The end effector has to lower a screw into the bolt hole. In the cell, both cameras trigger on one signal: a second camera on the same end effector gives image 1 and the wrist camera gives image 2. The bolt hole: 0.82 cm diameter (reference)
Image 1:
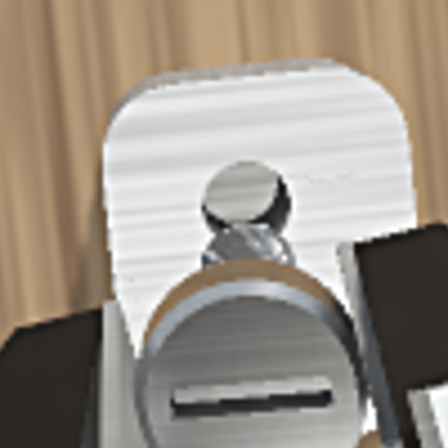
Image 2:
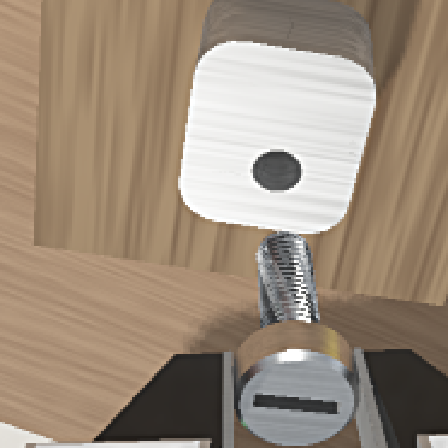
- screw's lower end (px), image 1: (248, 269)
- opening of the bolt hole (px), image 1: (246, 205)
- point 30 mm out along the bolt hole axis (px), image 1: (267, 256)
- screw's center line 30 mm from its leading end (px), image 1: (251, 386)
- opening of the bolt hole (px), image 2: (277, 171)
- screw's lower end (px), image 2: (283, 252)
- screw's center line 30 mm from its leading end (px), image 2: (295, 391)
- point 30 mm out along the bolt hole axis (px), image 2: (271, 291)
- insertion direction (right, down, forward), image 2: [0.04, -0.60, 0.80]
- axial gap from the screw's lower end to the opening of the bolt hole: 23 mm
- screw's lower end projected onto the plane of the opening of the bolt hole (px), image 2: (287, 162)
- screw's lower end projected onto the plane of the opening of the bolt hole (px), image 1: (234, 228)
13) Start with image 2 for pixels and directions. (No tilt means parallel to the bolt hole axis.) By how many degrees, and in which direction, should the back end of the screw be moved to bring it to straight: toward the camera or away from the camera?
5°, away from the camera
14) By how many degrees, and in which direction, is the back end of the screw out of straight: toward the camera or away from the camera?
5°, toward the camera
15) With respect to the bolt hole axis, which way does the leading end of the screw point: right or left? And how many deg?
left, 4 degrees
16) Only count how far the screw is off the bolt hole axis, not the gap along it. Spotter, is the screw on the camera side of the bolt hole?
Yes
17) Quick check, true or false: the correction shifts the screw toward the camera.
False
